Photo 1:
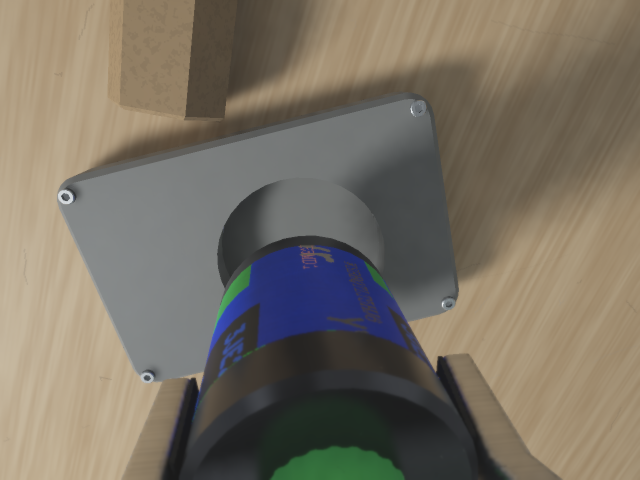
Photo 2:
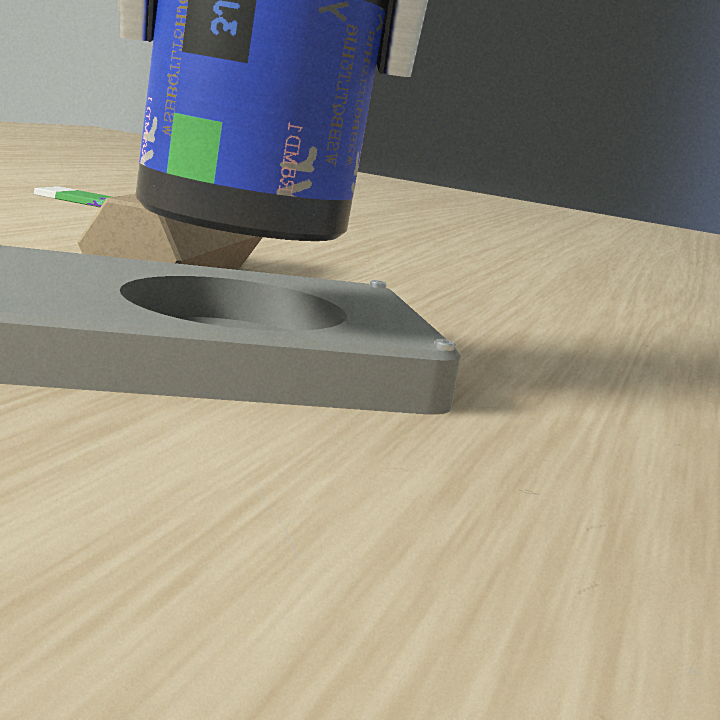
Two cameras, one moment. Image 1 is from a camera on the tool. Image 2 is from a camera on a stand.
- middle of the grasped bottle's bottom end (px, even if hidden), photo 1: (305, 312)
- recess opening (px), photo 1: (302, 260)
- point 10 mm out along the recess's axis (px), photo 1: (303, 271)
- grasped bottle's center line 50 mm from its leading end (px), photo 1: (322, 428)
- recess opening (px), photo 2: (235, 301)
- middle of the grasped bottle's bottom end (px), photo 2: (242, 219)
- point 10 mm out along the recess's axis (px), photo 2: (239, 264)
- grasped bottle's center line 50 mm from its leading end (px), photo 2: (272, 12)
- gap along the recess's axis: 22.7 mm
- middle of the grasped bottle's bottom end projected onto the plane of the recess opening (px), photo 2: (232, 307)
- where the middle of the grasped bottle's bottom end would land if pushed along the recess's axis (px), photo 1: (303, 282)
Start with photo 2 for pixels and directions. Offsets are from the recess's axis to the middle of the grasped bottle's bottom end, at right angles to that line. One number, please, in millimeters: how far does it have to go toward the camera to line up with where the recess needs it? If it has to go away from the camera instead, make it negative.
-8.6 mm
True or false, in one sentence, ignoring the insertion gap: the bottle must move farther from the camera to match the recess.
True, it must move farther from the camera.
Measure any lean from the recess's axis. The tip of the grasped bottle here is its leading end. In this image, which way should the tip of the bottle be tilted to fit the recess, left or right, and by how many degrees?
Right, 2 degrees
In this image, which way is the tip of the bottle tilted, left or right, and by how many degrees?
Left, 2 degrees
